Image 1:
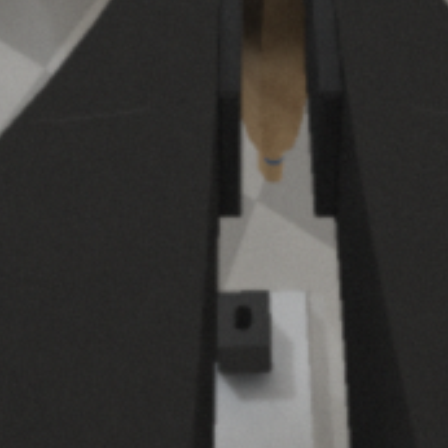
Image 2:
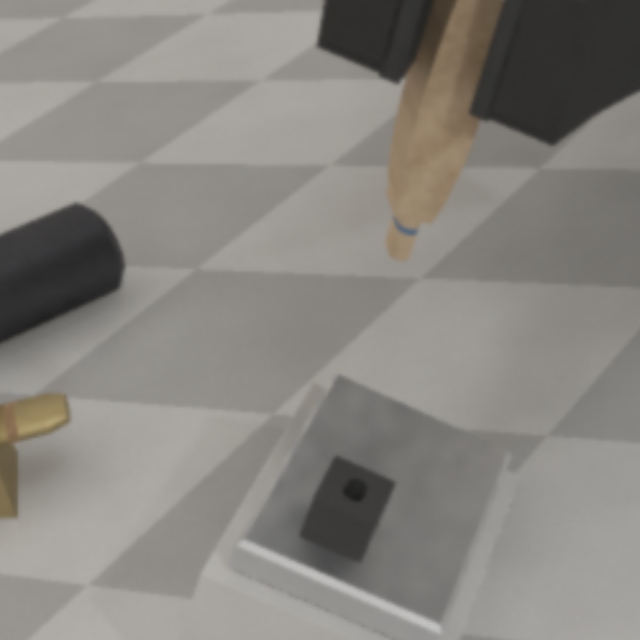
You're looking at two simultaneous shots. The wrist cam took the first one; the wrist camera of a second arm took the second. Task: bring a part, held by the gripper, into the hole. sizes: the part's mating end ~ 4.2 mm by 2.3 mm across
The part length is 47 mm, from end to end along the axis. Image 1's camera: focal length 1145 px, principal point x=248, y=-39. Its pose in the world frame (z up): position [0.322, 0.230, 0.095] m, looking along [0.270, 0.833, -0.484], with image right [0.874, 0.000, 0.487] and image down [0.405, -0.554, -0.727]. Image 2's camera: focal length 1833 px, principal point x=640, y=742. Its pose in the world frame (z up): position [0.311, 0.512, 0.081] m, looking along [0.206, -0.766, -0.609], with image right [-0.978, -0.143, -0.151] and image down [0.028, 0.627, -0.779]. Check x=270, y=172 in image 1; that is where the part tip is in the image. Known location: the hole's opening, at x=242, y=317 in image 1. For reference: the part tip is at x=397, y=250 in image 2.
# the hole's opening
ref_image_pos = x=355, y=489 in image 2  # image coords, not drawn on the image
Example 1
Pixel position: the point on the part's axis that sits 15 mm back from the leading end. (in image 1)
x=271, y=79

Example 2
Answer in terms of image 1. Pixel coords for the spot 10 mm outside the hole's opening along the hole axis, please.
x=238, y=269

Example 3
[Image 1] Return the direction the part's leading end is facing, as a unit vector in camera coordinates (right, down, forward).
[0.00, 0.83, 0.55]

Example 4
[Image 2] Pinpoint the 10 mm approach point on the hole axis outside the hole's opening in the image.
x=382, y=421

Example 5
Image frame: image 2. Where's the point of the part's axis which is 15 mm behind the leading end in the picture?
x=435, y=121

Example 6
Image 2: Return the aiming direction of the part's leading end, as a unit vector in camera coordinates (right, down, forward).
[-0.34, 0.69, 0.63]

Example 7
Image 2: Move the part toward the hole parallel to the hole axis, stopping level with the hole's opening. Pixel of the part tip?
x=317, y=464

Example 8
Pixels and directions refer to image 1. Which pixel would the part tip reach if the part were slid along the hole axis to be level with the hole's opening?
x=279, y=325

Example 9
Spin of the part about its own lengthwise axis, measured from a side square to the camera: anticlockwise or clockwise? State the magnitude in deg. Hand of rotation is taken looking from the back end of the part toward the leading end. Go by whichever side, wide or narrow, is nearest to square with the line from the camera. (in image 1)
28° anticlockwise

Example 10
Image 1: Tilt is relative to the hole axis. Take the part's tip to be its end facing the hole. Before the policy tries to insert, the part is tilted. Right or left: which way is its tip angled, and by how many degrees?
Left, 3 degrees

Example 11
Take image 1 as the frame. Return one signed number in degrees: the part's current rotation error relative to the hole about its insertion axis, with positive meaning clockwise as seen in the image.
-27

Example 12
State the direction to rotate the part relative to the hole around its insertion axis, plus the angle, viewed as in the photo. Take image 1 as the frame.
clockwise, 27°

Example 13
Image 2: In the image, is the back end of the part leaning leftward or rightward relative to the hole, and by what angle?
Leftward, 3°
